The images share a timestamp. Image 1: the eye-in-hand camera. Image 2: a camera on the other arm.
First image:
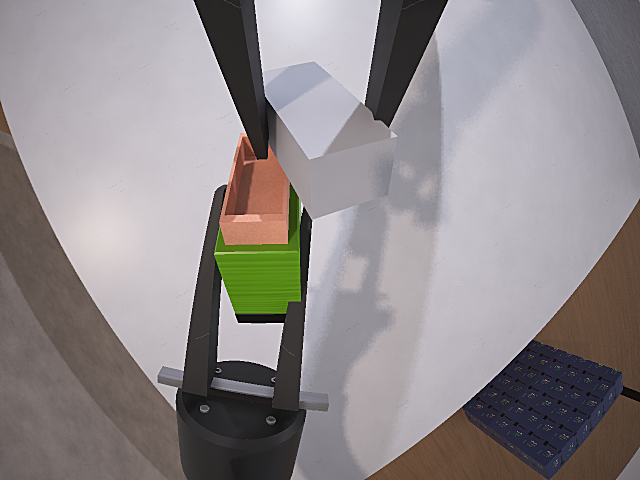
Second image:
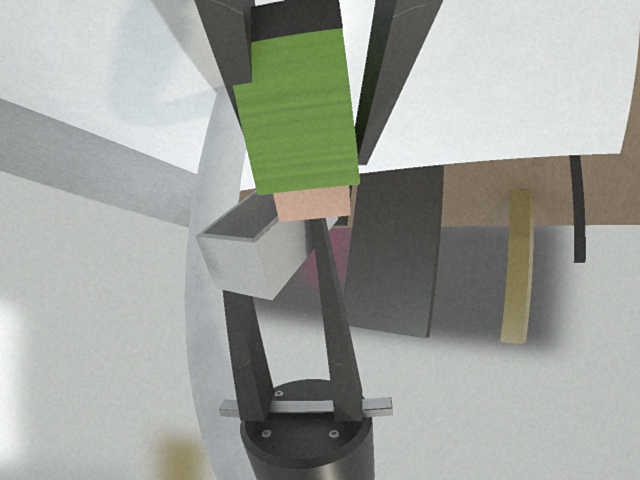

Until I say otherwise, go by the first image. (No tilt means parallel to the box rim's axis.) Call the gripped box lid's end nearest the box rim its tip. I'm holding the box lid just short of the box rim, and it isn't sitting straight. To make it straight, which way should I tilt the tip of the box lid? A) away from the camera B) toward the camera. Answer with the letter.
B
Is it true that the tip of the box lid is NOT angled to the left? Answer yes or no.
yes
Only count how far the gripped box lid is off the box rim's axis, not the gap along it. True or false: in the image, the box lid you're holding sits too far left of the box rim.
False
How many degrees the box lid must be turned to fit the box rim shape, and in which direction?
22° clockwise
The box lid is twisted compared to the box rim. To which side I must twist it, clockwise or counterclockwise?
Clockwise
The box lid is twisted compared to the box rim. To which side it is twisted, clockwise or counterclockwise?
Counterclockwise
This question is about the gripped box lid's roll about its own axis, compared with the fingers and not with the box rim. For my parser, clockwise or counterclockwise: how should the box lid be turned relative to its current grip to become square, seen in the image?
clockwise
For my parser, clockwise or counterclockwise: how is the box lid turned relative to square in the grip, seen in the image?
counterclockwise
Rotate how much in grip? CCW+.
-22°
